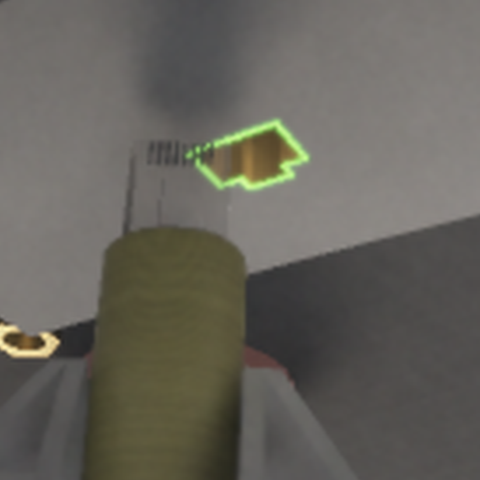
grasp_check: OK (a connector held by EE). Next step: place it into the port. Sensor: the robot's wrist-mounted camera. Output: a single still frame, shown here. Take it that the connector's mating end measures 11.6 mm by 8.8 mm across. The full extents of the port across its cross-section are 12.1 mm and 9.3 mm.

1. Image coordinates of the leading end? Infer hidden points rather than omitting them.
[182, 157]
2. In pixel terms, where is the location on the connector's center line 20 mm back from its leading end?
[172, 297]
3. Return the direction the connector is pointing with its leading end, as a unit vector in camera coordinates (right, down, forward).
[0.02, -0.93, 0.37]
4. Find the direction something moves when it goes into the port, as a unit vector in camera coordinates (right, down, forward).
[0.03, -0.93, 0.35]
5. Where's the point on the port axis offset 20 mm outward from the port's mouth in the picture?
[239, 289]
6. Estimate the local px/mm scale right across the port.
7.9
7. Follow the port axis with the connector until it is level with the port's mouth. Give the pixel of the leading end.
[185, 129]
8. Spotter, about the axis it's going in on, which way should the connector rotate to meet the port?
Counterclockwise
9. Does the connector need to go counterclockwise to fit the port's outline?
Yes
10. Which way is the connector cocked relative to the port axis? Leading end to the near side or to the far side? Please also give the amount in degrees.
far side, 1°
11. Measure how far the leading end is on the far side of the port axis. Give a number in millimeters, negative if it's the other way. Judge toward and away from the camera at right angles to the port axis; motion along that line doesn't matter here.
-4.3
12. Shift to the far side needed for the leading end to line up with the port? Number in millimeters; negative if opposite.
4.3
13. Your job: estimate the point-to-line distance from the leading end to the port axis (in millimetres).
9.0 mm
